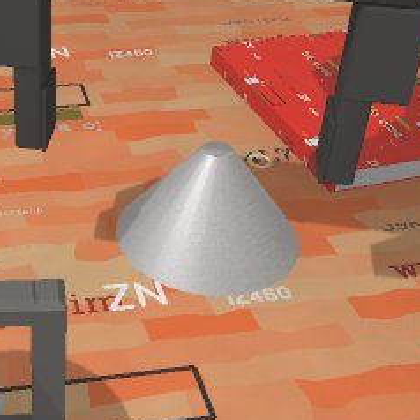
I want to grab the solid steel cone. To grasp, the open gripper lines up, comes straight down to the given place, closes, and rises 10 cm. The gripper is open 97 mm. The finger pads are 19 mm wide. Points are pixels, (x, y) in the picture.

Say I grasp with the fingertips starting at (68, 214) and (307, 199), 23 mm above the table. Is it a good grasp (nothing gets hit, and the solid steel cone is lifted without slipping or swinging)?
No
